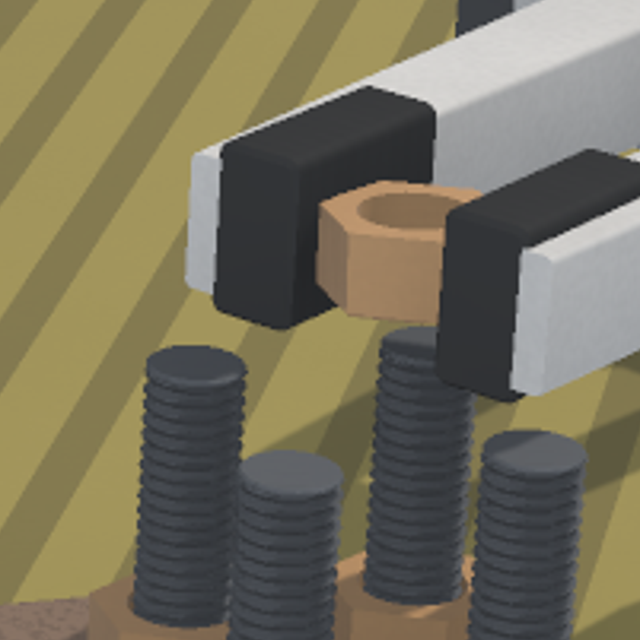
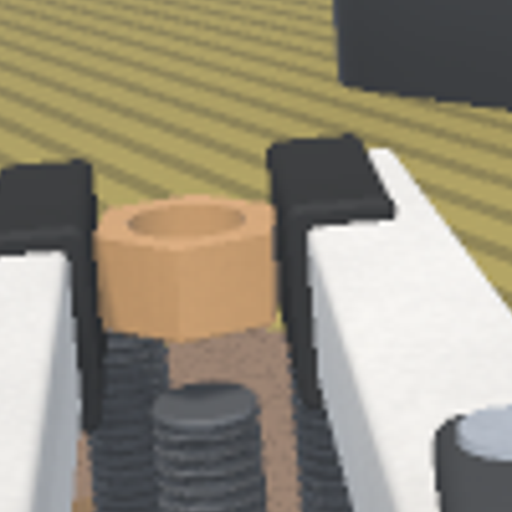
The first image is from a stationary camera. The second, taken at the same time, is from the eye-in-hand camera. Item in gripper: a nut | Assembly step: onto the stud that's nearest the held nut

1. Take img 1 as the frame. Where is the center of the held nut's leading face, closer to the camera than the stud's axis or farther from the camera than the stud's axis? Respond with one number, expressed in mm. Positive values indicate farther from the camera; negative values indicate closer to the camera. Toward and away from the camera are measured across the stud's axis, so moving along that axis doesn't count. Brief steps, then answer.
Img 1: leading end at (410, 294), stud at (430, 343)
Img 2: leading end at (190, 311), stud at (205, 400)
Let g be the gap along the axis, d the offset away from img 1's camera, and s the offset to the right in img 1
s ≈ -1.7 mm
In img 1 it looks 3.6 mm out along the axis: 0.93 g + 0.37 d = 3.6
In img 2 it looks 6.3 mm out along the axis: 0.93 g - 0.3 d - 0.2 s = 6.3
Solving: g = 5.3 mm, d = -3.5 mm
Final answer: -3.5
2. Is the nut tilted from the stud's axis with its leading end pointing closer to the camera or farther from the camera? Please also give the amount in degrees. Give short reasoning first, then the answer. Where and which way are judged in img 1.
If it were straight, the nut would be seen about 69° from end-on
It's seen about 70° from end-on
Its rear end leans 70 - 69 = 1° farther from the camera, so its leading end points closer to the camera
Final answer: 1 degree closer
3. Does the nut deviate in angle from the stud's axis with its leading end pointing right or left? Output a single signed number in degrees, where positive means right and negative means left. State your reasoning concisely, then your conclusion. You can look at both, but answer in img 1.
Leading end at (410, 294)
10 mm back along its center line: (415, 171)
If it were straight, that would be at (419, 172)
The difference has a component of 4.3 px left
At about 13.27 px/mm, that's 4.3 / 13.27 = 0.3 mm
Its rear end leans asin(0.3 / 10) = 2° that way, so its leading end points right
Final answer: +2
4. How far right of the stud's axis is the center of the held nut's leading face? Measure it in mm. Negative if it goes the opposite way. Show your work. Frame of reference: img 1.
Leading end at (410, 294), stud at (430, 343)
Gap along the axis ≈ 5.3 mm
Pushed straight on, it lands at (406, 358)
Its miss has a component of 22.8 px left
Scale that way ≈ 13.04 px/mm
Offset = 22.8 / 13.04 = 1.7 mm
Final answer: -1.7
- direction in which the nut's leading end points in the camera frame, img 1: [-0.01, 0.94, 0.35]
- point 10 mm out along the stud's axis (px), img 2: (193, 264)
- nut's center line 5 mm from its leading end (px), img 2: (187, 244)
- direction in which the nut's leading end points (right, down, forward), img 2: [0.05, 1.00, 0.07]
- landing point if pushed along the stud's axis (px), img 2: (197, 381)
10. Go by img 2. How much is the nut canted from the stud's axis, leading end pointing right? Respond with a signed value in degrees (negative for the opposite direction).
-2
